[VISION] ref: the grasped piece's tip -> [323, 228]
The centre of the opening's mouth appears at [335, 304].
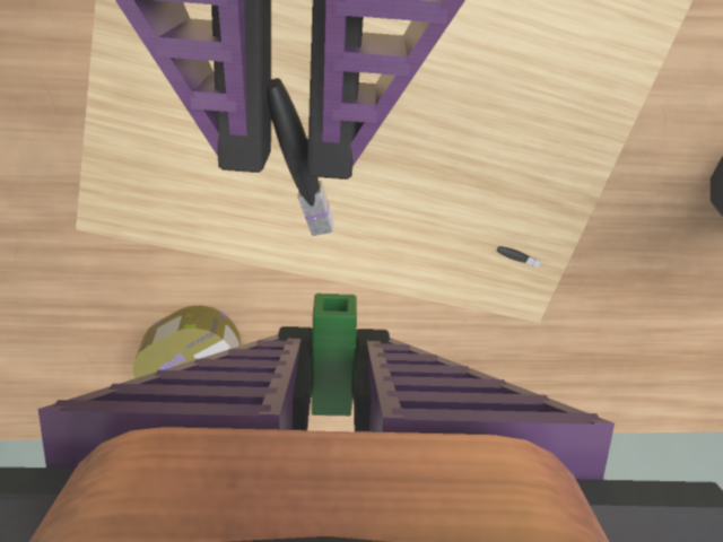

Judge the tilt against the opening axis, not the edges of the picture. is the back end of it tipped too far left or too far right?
left
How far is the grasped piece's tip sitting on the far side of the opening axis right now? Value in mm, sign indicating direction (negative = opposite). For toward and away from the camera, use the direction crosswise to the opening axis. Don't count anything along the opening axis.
6
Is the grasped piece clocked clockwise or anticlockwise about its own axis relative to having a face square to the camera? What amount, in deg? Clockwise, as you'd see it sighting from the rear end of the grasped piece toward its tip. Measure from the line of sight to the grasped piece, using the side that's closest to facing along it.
Clockwise, 14°
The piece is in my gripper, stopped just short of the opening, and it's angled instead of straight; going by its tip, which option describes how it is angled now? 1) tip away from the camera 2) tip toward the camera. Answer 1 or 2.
1
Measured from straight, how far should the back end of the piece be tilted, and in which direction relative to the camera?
10°, away from the camera
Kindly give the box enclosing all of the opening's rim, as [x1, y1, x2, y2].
[322, 297, 347, 311]
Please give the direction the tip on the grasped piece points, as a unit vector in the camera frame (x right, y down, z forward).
[0.23, 0.75, 0.62]
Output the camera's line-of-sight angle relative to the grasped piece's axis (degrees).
56°
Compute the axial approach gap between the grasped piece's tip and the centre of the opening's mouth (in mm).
13 mm
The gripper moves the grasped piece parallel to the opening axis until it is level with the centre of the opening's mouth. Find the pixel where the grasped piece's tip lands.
[321, 286]
